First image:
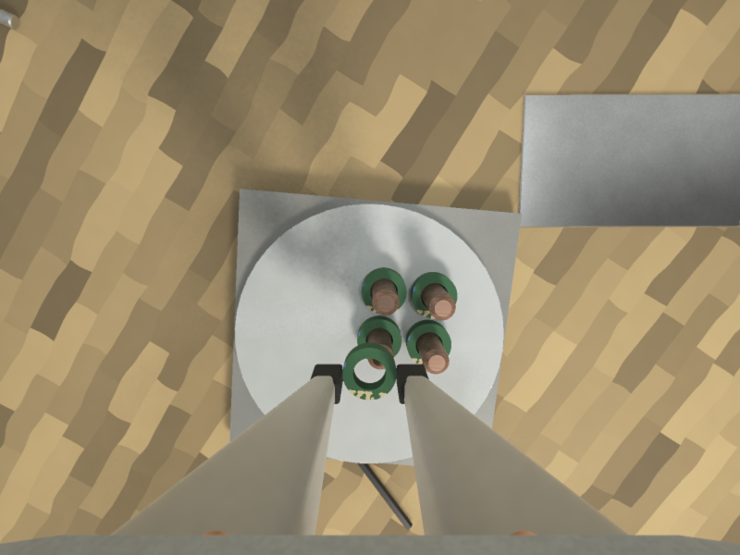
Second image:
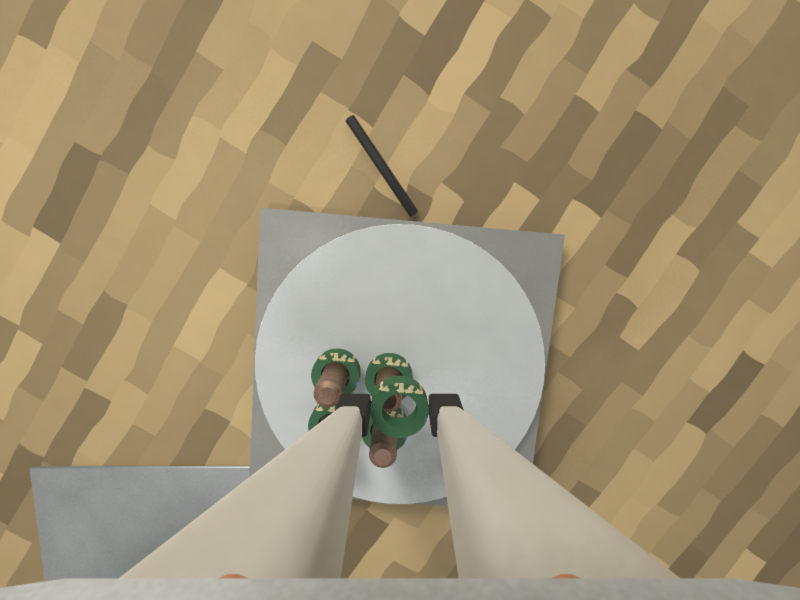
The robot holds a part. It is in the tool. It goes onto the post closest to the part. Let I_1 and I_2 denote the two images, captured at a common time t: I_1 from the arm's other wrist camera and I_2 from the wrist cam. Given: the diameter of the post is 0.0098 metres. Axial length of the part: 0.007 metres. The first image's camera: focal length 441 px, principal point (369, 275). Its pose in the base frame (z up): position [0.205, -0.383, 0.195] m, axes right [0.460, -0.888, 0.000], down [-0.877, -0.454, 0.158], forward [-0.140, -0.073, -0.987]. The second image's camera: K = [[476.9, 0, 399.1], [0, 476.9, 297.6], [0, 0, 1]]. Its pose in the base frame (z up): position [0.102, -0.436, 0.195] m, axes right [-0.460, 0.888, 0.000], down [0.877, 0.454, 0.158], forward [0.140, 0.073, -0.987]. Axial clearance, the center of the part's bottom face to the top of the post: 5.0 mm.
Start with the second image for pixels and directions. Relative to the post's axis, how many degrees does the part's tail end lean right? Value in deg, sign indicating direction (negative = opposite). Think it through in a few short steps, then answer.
Leading end at (399, 402)
10 mm back along its center line: (399, 415)
If it were straight, that would be at (399, 414)
The difference has a component of 0.4 px right
At about 3.26 px/mm, that's 0.4 / 3.26 = 0.1 mm
Its tail end leans asin(0.1 / 10) = 1° that way, so its leading end points left
Answer: 1

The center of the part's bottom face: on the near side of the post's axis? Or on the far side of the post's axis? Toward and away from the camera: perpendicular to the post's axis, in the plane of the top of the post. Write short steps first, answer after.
The second image: leading end at (399, 402), post at (387, 400)
The first image: leading end at (369, 367), post at (380, 358)
Let g be the gap along the axis, d the offset away from the second image's camera, and s the offset to the right in the second image
s ≈ 3.9 mm
In the second image it looks 0.1 mm out along the axis: 0.36 g + 0.93 d - 0.03 s = 0.1
In the first image it looks 2.9 mm out along the axis: 0.34 g - 0.94 d - 0.1 s = 2.9
Solving: g = 5.0 mm, d = -1.7 mm
Answer: near side
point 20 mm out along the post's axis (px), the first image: (382, 380)
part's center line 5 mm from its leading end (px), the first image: (369, 372)
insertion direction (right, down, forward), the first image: [0.00, -0.16, 0.99]
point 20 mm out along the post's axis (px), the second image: (385, 425)
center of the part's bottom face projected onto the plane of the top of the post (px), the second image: (399, 396)
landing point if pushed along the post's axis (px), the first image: (369, 362)
